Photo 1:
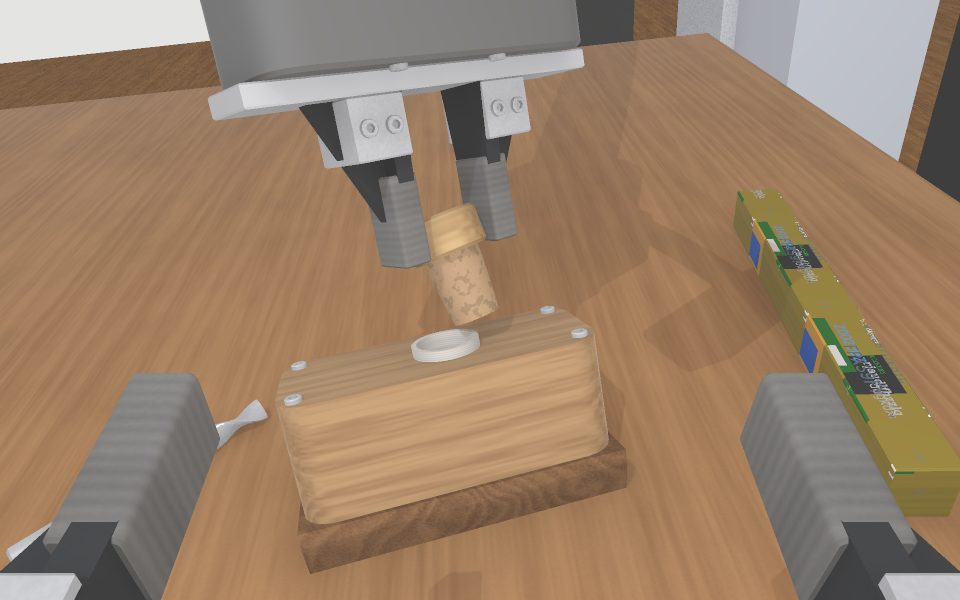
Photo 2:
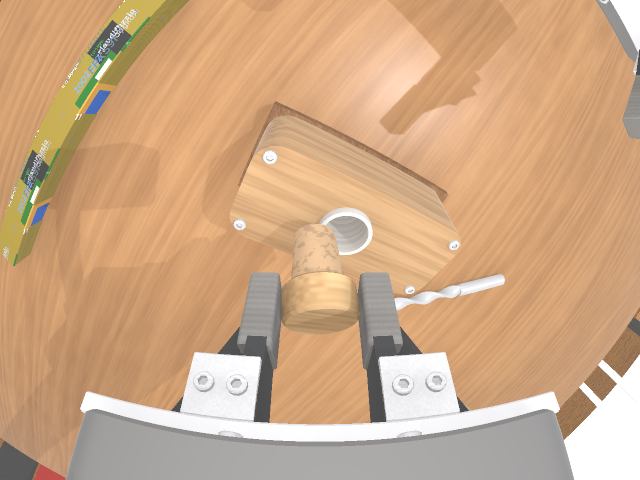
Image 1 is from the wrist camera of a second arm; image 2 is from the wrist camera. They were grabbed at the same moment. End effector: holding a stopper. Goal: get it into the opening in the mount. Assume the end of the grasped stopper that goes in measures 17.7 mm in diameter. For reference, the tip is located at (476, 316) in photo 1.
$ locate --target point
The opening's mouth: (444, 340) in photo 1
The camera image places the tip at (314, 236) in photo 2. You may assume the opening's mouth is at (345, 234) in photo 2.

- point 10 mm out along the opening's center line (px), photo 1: (438, 309)
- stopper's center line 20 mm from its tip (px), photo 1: (452, 257)
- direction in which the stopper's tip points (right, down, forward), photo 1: [0.38, 0.92, 0.08]
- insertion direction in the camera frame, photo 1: [0.17, 0.96, 0.24]
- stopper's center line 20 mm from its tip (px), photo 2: (318, 284)
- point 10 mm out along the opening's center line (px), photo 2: (347, 252)
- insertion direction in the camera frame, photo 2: [0.00, -0.63, 0.77]
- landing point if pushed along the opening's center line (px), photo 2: (314, 229)
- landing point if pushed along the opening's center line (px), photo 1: (479, 329)
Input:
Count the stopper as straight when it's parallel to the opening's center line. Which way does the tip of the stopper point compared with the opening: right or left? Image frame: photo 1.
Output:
Right
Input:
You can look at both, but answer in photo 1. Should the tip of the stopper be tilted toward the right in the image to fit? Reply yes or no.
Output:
no
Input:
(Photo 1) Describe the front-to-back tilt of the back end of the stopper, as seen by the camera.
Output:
Leaning away from the camera
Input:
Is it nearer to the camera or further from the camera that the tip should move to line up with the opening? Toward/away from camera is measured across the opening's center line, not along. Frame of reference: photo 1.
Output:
nearer
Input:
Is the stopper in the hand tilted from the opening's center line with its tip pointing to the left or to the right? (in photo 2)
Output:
left
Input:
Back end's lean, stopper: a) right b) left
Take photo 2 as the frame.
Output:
a
